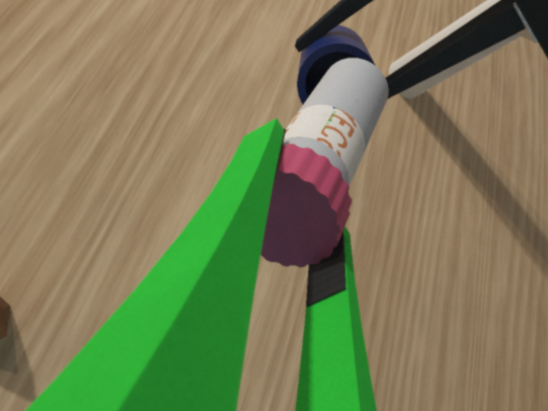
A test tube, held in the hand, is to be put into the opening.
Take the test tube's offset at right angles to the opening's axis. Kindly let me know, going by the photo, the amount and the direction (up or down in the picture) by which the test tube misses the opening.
Up, 1.1 mm
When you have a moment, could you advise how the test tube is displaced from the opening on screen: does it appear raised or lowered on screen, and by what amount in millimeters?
Raised, 1.1 mm
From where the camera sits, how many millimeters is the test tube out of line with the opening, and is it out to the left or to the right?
5.6 mm, to the right
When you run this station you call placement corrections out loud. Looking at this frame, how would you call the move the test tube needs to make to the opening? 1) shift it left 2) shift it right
1
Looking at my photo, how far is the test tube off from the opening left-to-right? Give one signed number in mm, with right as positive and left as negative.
+5.6 mm
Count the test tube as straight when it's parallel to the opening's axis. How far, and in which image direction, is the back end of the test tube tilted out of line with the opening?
17° to the left
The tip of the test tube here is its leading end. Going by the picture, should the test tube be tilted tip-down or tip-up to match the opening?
tip-down
